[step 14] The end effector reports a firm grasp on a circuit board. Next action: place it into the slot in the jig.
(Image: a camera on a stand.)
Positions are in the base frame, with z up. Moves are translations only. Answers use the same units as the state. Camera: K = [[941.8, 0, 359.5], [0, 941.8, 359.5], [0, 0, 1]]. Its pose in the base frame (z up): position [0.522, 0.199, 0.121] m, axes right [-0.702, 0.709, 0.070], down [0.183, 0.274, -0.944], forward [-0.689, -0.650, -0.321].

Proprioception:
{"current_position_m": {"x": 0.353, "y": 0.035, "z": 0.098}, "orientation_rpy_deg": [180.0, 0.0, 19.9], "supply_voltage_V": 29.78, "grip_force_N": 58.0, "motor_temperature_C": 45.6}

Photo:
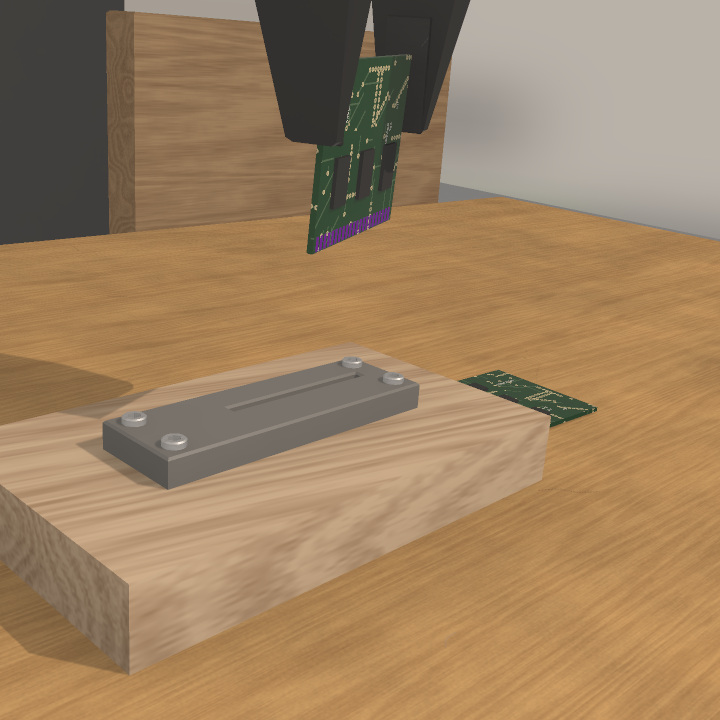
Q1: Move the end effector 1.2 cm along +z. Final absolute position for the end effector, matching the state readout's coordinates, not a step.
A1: {"x": 0.353, "y": 0.035, "z": 0.110}
